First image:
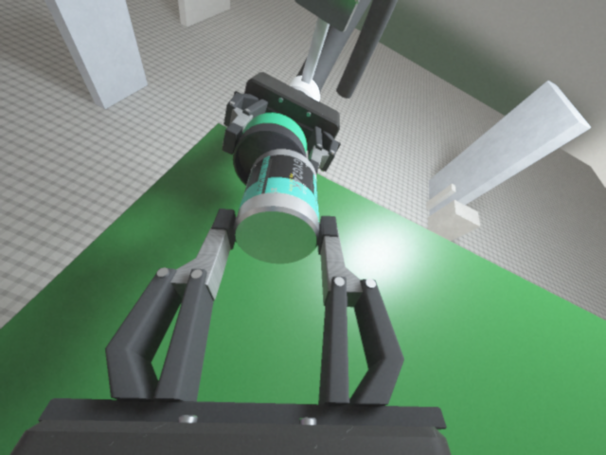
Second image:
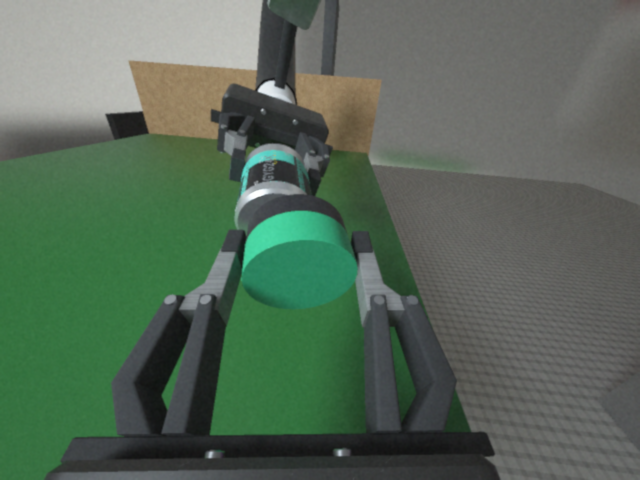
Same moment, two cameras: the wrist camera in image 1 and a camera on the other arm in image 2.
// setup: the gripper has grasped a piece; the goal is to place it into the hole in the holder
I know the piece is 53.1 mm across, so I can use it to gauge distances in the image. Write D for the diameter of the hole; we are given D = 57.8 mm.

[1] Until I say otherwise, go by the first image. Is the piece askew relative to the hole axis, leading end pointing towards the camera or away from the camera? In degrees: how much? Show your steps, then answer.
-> If it were straight, the piece would be seen about 34° from end-on
It's seen about 34° from end-on
Its tail end leans 34 - 34 = 0°
Answer: 0°
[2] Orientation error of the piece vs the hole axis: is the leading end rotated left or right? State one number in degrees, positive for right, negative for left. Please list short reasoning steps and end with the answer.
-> Leading end at (284, 178)
50 mm back along its center line: (278, 221)
If it were straight, that would be at (278, 221)
The difference has a component of 0.0 px right
At about 1.51 px/mm, that's 0.0 / 1.51 = 0.0 mm
Its tail end leans asin(0.0 / 50) = 0° that way
Answer: 0
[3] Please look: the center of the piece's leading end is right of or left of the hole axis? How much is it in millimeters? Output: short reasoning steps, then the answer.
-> Leading end at (284, 178), hole at (270, 167)
Gap along the axis ≈ 10.0 mm
Pushed straight in, it lands at (284, 171)
Its miss has a component of 15.4 px right
Scale that way ≈ 1.2 px/mm
Offset = 15.4 / 1.2 = 12.8 mm
Answer: Right, 12.8 mm
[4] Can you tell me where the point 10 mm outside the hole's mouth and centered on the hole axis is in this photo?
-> (268, 173)
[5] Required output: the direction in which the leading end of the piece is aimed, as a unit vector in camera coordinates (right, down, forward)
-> [0.01, -0.72, 0.69]
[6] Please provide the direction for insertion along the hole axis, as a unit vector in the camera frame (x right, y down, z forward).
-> [0.01, -0.72, 0.69]
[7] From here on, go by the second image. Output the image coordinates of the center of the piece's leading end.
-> (276, 224)
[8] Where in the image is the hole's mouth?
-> (297, 234)
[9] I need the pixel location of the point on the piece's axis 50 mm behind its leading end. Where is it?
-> (276, 184)
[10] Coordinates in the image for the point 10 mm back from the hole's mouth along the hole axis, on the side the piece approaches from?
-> (296, 224)
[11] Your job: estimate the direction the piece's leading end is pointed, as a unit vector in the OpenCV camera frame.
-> [0.14, 0.70, -0.70]
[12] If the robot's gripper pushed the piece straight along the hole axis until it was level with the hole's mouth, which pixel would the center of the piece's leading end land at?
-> (276, 235)
